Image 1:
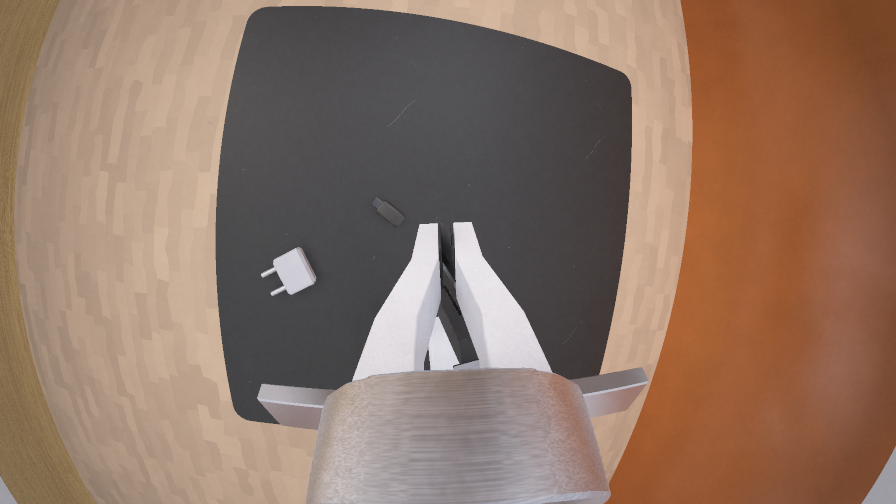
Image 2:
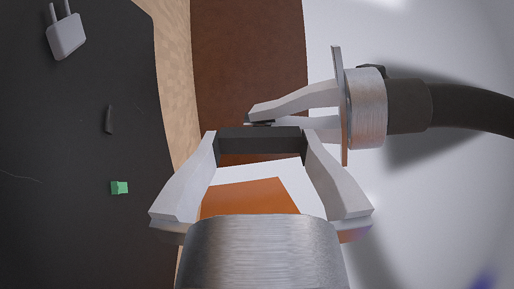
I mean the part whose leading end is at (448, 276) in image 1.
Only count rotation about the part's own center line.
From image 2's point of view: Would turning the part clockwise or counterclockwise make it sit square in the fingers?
counterclockwise
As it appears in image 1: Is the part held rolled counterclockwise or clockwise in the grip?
counterclockwise
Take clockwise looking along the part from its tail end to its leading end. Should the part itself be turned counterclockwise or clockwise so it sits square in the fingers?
clockwise
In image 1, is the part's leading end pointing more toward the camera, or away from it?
away
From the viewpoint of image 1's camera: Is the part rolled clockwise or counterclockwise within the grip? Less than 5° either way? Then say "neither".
counterclockwise
